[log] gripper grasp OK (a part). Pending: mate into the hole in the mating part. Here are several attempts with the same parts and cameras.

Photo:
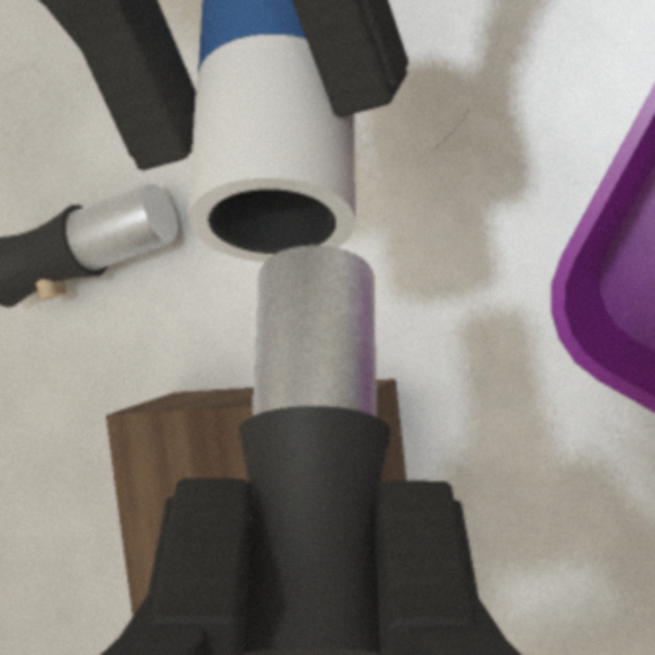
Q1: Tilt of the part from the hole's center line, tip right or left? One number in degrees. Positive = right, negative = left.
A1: 0
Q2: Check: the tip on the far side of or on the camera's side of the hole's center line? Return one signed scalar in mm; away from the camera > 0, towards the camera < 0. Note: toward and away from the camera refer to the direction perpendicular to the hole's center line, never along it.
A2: -7

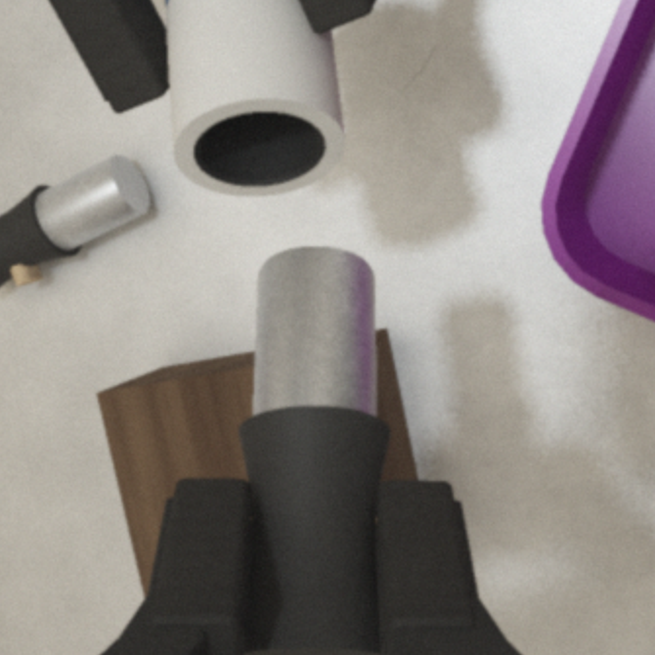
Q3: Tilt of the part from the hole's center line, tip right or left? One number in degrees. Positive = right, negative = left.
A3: 6
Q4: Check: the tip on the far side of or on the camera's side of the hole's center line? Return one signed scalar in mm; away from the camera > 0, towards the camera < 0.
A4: 1

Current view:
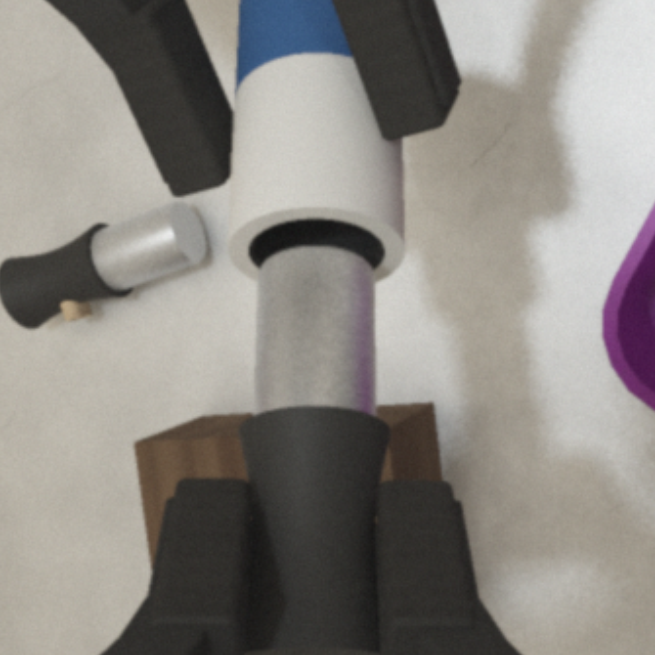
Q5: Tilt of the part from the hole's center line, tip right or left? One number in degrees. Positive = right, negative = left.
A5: 0
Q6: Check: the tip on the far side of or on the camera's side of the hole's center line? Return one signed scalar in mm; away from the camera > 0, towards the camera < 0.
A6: 0

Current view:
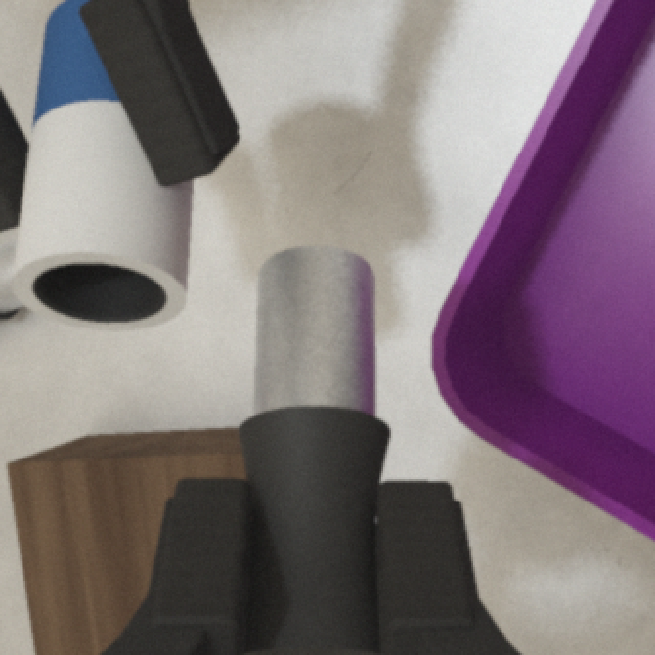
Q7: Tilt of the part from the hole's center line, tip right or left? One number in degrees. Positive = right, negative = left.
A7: 0
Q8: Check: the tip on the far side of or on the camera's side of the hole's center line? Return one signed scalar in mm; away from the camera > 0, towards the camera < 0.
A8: -10

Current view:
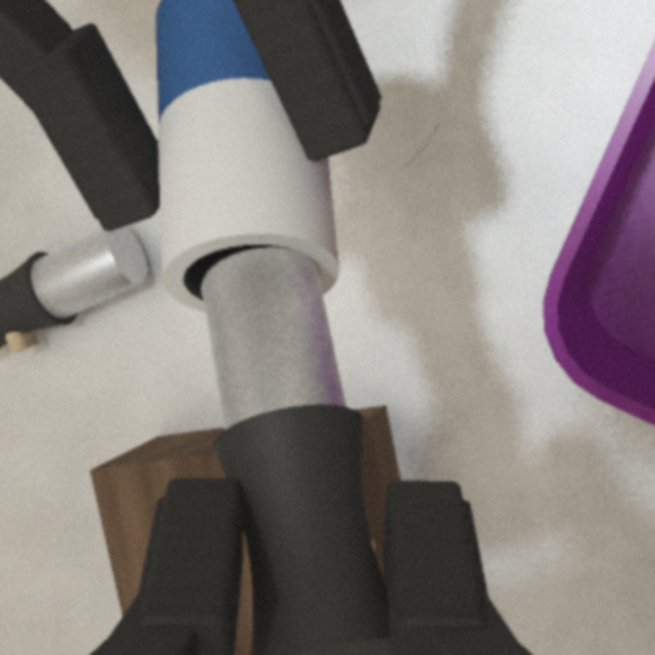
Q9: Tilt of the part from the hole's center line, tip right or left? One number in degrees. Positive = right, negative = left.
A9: -6
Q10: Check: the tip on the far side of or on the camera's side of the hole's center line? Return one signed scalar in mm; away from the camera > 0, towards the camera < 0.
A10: -2

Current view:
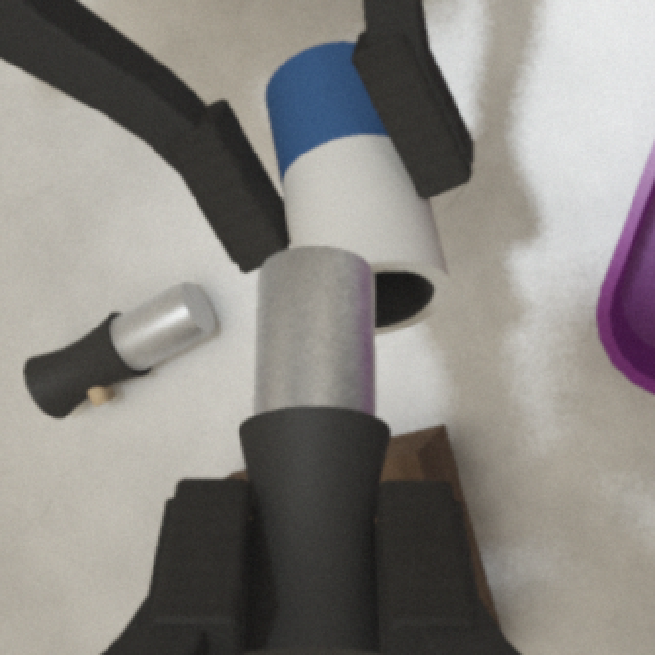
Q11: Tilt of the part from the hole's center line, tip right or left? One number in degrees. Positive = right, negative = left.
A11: 10
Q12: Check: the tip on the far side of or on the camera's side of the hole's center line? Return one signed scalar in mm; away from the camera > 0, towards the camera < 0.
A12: -27

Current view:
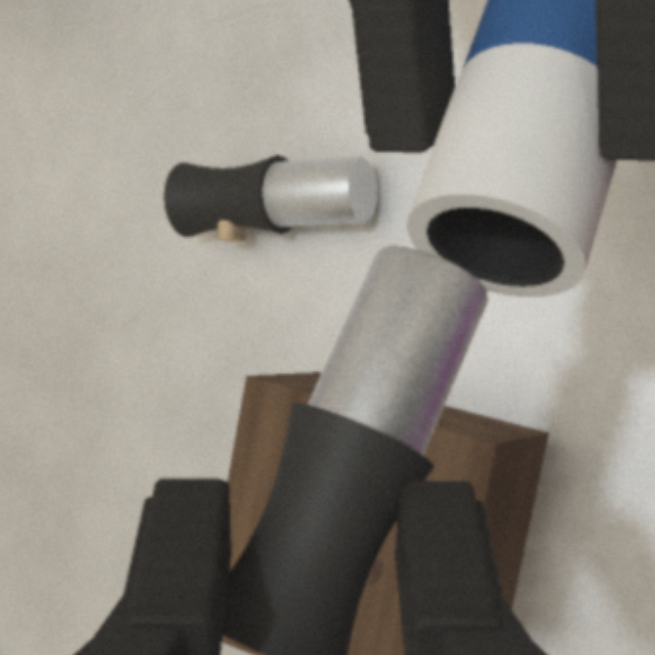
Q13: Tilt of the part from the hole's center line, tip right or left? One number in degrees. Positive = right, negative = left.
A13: 5
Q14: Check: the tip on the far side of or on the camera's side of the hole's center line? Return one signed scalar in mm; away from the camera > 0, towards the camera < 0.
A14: -1

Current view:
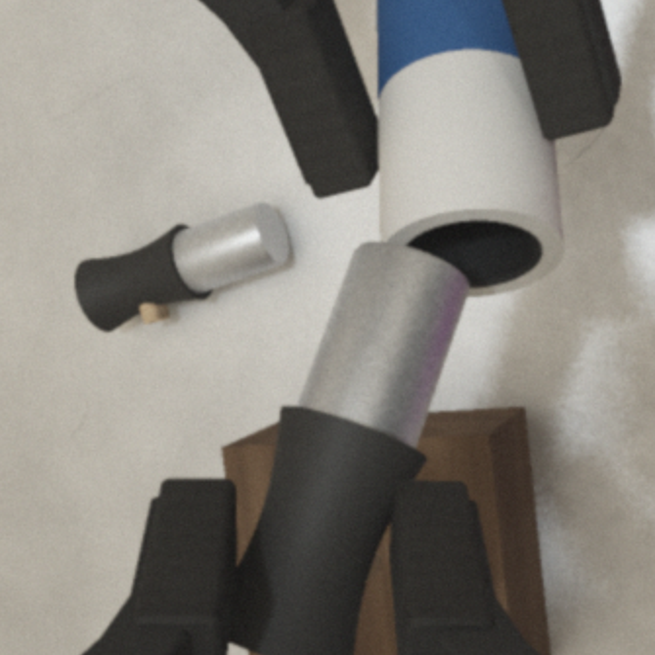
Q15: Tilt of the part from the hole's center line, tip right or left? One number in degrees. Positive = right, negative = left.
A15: 21
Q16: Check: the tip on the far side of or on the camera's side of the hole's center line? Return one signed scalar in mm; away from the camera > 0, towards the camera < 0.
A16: -3
